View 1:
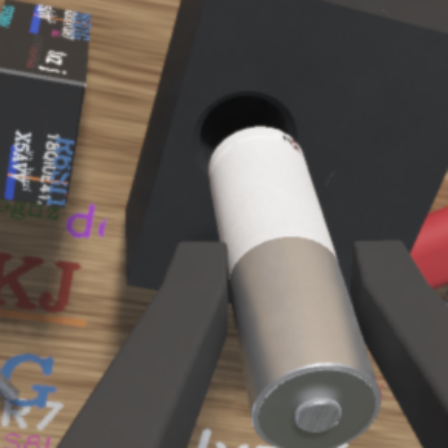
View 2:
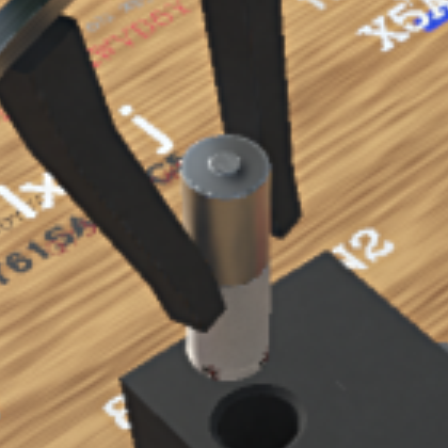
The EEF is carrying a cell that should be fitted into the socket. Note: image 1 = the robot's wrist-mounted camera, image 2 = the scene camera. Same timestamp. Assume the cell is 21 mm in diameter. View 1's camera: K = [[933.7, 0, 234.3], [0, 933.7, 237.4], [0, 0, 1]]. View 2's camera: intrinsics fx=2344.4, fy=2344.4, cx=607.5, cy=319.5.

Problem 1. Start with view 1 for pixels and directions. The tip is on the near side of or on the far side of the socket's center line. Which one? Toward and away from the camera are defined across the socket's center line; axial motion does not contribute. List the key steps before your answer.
View 1: tip at (256, 168), socket at (245, 140)
View 2: tip at (228, 349), socket at (258, 420)
Let g be the gap along the axis, d the offset away from view 1's camera, and s the offset to the right in view 1
s ≈ 0.8 mm
In view 1 it looks 6.4 mm out along the axis: 0.45 g + 0.9 d = 6.4
In view 2 it looks 19.4 mm out along the axis: 0.65 g - 0.37 d + 0.67 s = 19.4
Solving: g = 25.7 mm, d = -5.8 mm
Final answer: near side
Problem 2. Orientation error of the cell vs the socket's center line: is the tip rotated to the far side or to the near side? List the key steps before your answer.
Tip at (256, 168)
50 mm back along its center line: (295, 325)
If it were straight, that would be at (293, 301)
The difference has a component of 25.6 px to the far side
At about 4.59 px/mm, that's 25.6 / 4.59 = 5.6 mm
Its tail end leans asin(5.6 / 50) = 6° that way, so its tip points to the near side
Final answer: near side
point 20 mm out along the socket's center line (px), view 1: (255, 178)
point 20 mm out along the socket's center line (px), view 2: (250, 371)
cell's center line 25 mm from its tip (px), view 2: (227, 287)
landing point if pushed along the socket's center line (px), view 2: (239, 413)
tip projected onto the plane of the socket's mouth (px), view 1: (242, 119)
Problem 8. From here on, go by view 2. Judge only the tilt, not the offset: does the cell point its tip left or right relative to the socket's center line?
left
